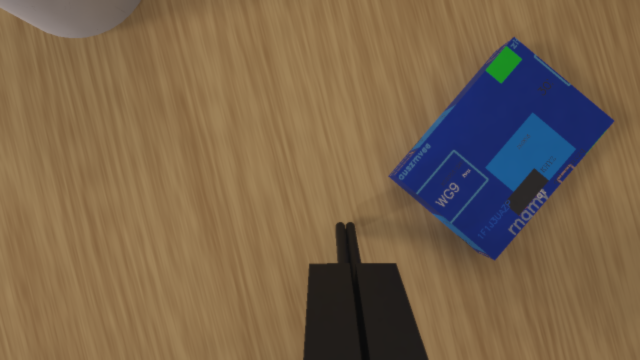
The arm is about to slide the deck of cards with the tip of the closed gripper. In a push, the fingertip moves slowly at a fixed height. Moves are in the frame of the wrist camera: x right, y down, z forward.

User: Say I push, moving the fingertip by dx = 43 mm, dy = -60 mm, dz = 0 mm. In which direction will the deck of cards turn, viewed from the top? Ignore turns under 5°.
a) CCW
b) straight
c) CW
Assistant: c

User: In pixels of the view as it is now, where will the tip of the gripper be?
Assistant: [432, 105]

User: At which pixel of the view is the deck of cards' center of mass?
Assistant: [495, 150]

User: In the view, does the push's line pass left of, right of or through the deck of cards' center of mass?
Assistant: Left of it

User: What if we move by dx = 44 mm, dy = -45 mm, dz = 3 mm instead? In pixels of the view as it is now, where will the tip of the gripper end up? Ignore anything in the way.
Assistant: [432, 137]

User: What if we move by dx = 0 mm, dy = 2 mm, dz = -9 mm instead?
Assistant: [346, 236]

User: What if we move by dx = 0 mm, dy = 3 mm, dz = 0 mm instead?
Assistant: [344, 235]

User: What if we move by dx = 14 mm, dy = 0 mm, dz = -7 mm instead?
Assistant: [376, 231]

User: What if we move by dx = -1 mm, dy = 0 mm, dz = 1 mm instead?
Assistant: [343, 228]
